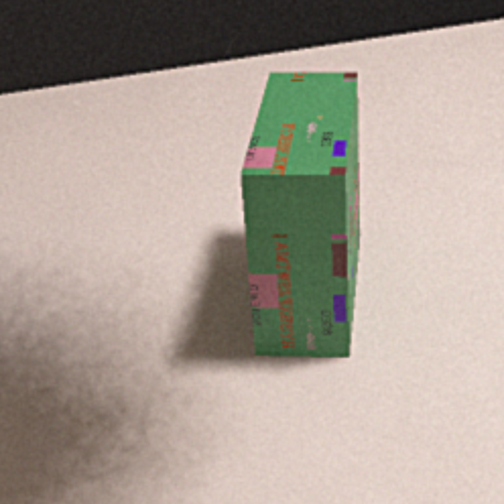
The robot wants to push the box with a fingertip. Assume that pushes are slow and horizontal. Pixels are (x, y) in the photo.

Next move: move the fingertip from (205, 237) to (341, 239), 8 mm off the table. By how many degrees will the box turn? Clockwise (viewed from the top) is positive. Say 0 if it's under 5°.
25
